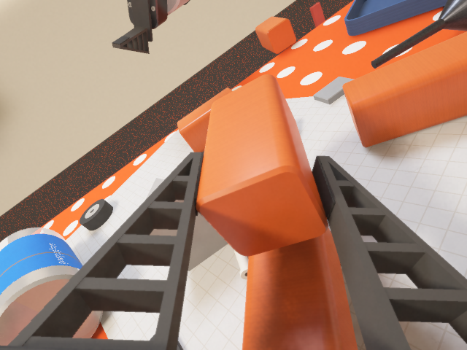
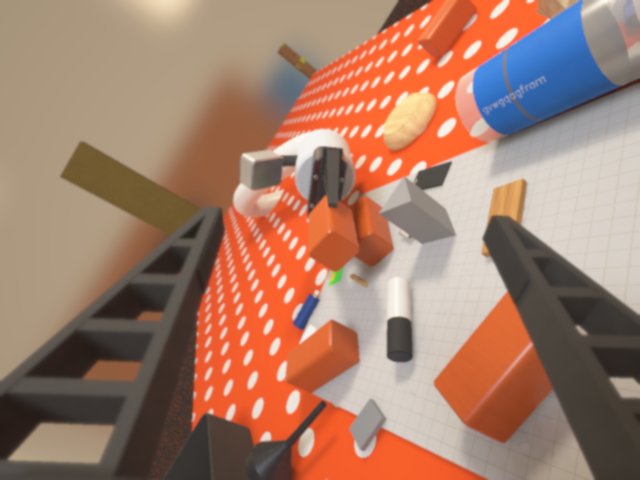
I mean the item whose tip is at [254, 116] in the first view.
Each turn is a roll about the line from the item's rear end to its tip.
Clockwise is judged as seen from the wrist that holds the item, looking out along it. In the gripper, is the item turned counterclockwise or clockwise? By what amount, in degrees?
Counterclockwise, 31°

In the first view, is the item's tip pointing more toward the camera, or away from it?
Away
